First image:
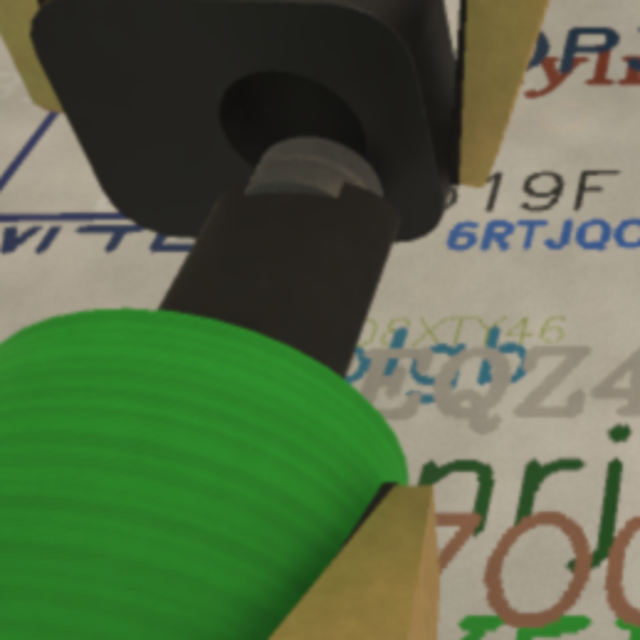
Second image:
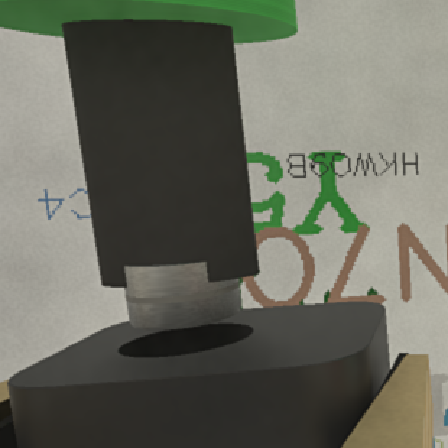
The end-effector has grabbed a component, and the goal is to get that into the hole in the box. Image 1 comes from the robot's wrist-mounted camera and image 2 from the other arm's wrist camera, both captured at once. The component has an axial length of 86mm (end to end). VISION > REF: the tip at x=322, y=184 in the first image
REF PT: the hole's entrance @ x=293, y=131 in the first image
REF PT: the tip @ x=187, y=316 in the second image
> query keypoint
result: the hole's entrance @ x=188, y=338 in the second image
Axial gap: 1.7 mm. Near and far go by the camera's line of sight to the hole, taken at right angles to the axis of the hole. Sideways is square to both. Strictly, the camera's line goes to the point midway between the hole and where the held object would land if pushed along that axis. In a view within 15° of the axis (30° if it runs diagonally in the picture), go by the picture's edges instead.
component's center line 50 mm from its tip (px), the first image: x=163, y=537
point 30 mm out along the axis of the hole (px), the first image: x=204, y=314
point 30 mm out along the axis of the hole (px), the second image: x=161, y=118
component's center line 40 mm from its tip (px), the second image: x=150, y=32
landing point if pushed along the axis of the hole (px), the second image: x=189, y=328
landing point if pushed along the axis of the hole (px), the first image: x=326, y=175

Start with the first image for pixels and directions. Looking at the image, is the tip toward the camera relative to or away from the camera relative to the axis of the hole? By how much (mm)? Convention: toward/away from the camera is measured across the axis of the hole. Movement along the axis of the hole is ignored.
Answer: away, 4.2 mm

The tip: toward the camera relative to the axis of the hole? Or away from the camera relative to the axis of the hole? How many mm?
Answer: away, 4.2 mm

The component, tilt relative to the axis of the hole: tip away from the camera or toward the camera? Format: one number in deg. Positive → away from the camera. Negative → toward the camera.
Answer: 0.9

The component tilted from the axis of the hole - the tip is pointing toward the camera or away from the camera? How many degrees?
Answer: away, 0.9°

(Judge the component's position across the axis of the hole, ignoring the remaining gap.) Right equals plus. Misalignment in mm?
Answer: 5.2 mm
